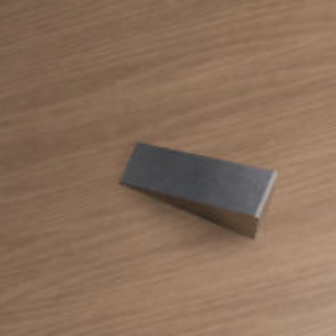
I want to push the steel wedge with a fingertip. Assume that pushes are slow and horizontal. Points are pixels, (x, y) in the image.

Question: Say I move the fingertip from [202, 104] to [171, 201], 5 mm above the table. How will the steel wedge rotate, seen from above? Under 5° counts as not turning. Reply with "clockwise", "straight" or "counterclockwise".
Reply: counterclockwise
